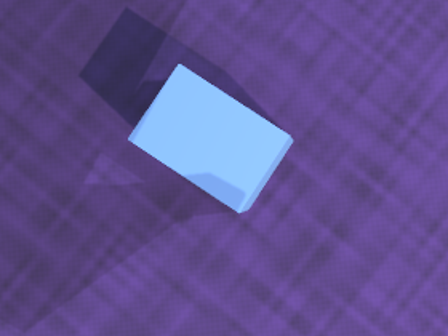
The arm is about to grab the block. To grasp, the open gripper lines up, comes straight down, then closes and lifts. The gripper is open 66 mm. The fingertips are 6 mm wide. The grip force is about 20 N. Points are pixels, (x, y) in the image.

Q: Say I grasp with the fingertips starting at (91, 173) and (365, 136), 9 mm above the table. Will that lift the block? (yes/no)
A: yes
